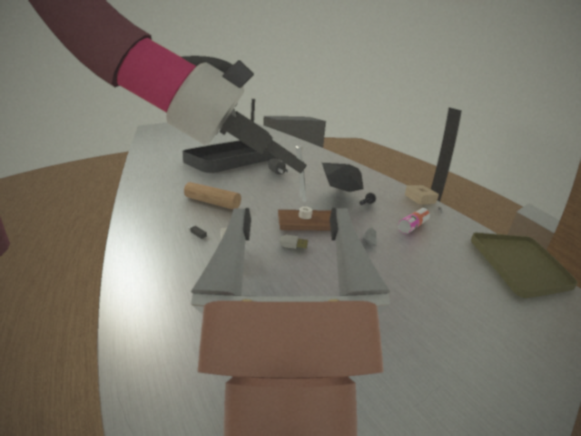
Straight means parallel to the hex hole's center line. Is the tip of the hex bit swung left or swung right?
It's swung right.
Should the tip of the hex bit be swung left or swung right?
It should be swung left.
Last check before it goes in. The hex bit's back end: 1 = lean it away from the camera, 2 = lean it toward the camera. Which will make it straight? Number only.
1
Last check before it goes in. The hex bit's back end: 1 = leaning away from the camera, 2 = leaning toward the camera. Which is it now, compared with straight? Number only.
2
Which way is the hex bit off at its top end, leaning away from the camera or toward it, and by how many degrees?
Toward the camera, 9°
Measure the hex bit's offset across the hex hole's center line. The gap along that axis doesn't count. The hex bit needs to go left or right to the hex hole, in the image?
Right
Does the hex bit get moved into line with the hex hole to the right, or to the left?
right
